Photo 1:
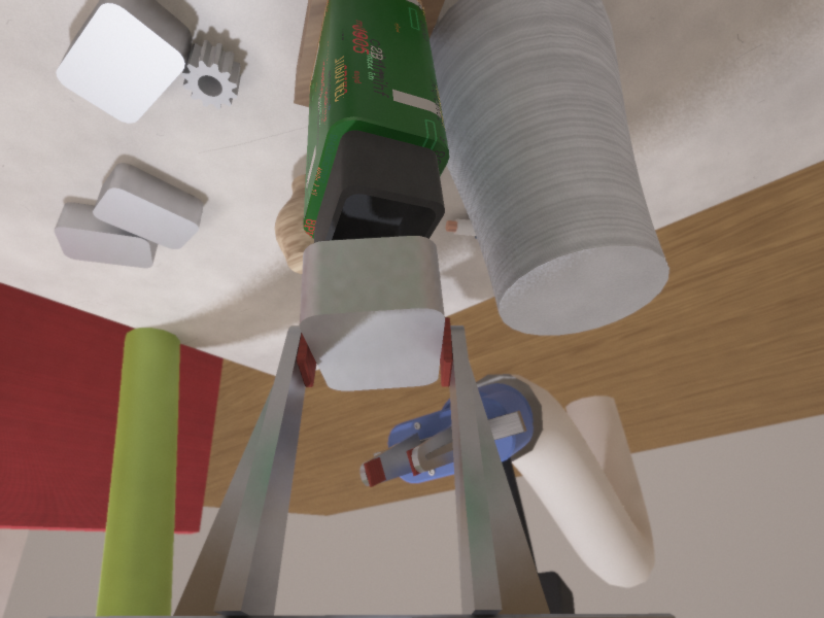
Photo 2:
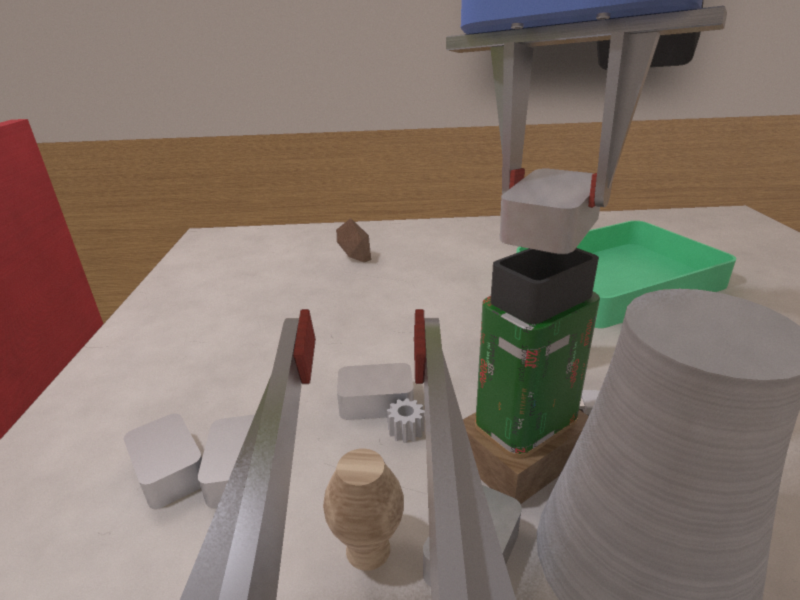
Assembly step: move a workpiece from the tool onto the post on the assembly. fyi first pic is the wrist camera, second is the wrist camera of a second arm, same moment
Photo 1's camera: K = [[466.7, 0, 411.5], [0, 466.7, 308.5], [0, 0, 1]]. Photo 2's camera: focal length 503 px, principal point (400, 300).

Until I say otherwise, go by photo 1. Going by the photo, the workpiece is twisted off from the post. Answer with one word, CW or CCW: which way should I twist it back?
CW

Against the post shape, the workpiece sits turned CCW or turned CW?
CCW

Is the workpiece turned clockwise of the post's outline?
No.

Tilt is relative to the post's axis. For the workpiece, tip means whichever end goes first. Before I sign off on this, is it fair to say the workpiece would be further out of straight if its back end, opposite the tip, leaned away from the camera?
Yes

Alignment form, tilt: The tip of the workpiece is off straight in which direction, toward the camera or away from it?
The tip is off straight by 2° toward the camera.
